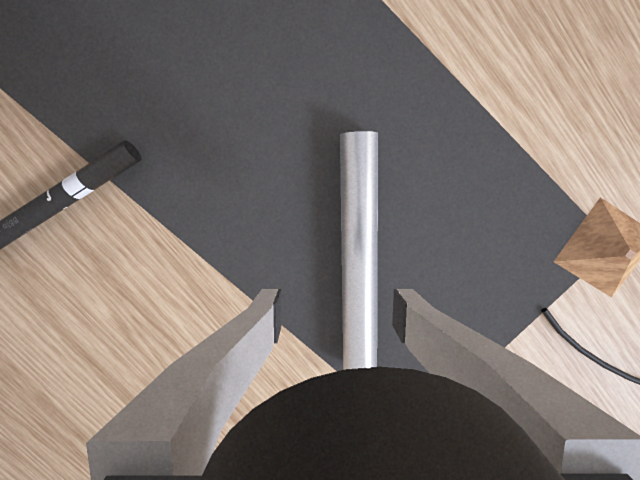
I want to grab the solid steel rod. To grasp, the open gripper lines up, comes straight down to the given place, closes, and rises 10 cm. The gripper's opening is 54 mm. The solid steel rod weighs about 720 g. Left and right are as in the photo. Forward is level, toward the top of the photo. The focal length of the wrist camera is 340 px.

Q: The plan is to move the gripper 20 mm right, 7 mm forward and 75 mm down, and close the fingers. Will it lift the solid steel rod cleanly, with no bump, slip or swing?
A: No

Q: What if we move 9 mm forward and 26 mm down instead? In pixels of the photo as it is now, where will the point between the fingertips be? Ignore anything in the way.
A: [334, 273]

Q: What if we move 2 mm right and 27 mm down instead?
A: [337, 289]

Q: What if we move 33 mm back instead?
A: [336, 369]

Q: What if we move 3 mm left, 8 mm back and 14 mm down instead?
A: [329, 312]

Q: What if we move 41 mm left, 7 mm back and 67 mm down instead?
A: [271, 281]

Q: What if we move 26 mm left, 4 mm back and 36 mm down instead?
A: [290, 290]

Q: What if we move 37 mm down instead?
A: [333, 283]

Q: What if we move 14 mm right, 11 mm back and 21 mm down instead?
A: [361, 312]
